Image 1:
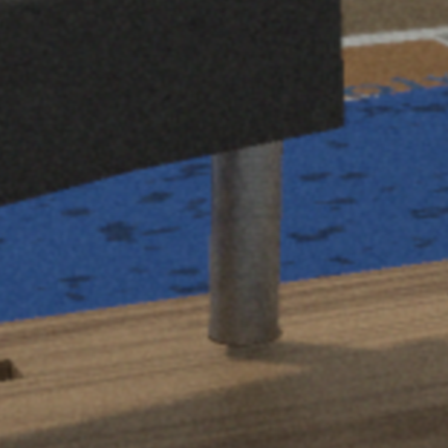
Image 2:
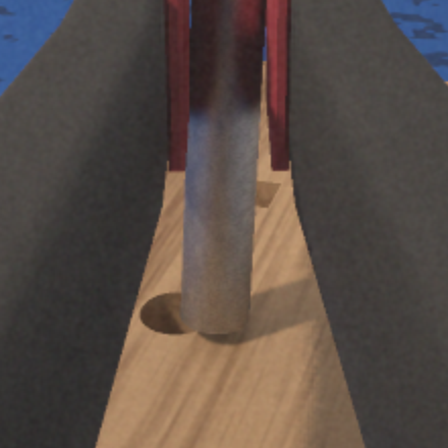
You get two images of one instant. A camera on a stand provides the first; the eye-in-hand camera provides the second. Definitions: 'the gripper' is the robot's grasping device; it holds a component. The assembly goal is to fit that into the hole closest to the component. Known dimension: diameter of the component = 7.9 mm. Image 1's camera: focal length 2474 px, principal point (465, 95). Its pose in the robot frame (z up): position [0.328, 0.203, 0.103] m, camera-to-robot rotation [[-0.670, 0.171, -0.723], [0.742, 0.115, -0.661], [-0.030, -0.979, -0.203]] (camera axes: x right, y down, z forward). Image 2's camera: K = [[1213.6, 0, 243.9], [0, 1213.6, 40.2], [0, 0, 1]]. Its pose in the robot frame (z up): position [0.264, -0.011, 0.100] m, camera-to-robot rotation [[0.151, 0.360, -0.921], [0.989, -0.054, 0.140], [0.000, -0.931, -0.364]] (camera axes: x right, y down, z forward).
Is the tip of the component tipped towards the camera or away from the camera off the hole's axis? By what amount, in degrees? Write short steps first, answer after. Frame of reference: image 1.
If it were straight, the component would be seen about 73° from end-on
It's seen about 72° from end-on
Its back end leans 73 - 72 = 1° towards the camera, so its tip points away from the camera
Answer: 1 degree away
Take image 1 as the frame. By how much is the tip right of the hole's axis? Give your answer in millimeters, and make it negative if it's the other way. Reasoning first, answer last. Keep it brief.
Tip at (243, 333), hole at (245, 334)
Gap along the axis ≈ 1.8 mm
Pushed straight in, it lands at (244, 349)
Its miss has a component of 2.0 px left
Scale that way ≈ 8.8 px/mm
Offset = 2.0 / 8.8 = 0.2 mm
Answer: -0.2
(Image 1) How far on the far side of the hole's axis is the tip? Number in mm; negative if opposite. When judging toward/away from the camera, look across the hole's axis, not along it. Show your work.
Image 1: tip at (243, 333), hole at (245, 334)
Image 2: tip at (214, 315), hole at (176, 312)
Let g be the gap along the axis, d the offset away from image 1's camera, and s the offset to the right in image 1
s ≈ -0.2 mm
In image 1 it looks 0.1 mm out along the axis: 0.96 g + 0.29 d = 0.1
In image 2 it looks 4.3 mm across the axis (right is positive): -0.8 d + 0.6 s = 4.3
Solving: g = 1.8 mm, d = -5.5 mm
Answer: -5.5
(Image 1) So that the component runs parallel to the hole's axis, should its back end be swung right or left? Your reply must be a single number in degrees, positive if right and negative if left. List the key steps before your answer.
Tip at (243, 333)
20 mm back along its center line: (246, 162)
If it were straight, that would be at (235, 162)
The difference has a component of 11.9 px right
At about 9.03 px/mm, that's 11.9 / 9.03 = 1.3 mm
Its back end leans asin(1.3 / 20) = 4° that way, so its tip points left
Answer: -4
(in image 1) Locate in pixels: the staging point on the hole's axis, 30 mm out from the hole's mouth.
(233, 80)
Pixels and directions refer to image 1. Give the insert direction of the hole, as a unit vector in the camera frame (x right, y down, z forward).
[0.03, 0.98, 0.20]
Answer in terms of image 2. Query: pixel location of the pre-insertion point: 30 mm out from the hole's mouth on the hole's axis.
(171, 75)
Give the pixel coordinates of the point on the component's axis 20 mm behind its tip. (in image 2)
(222, 153)
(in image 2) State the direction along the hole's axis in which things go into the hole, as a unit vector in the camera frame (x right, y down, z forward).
[0.00, 0.93, 0.36]
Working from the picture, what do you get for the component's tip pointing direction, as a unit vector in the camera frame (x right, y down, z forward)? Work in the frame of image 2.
[-0.05, 0.95, 0.32]
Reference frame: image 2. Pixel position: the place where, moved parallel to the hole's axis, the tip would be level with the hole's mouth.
(215, 329)
